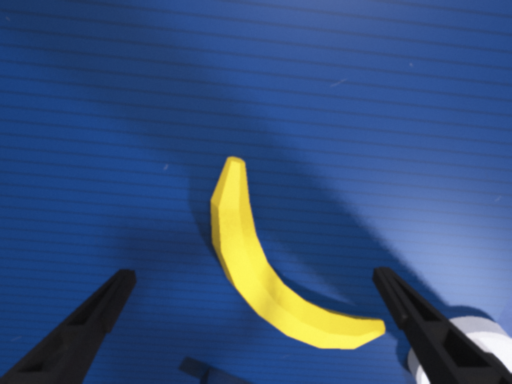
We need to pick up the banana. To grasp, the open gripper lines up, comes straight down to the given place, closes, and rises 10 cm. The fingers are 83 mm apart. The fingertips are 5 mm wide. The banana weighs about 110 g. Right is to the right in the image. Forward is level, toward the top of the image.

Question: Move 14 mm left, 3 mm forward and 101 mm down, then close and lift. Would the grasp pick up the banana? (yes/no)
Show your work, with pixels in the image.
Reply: Open fingertips: [167, 171] and [296, 170]
Their height above the table: 18 mm
Way in: clear.
Between the pads: nothing. They close 5 mm short of it.
Answer: no

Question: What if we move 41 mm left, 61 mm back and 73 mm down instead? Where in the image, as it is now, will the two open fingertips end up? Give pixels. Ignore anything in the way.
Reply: [125, 280] and [255, 278]

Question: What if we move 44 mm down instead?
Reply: [167, 217] and [340, 216]
